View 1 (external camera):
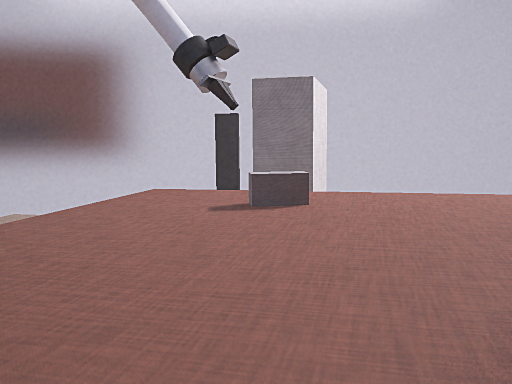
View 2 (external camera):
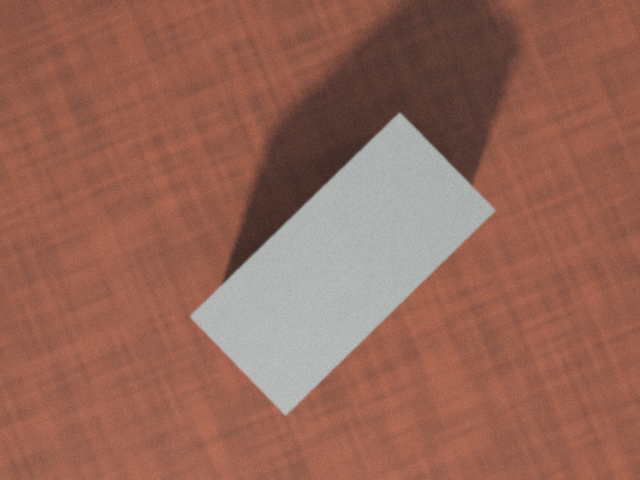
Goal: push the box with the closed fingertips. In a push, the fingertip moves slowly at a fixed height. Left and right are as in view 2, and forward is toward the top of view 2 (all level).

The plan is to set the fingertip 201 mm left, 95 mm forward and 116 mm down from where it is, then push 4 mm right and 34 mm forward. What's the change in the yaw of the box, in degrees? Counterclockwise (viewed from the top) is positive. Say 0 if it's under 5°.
-13
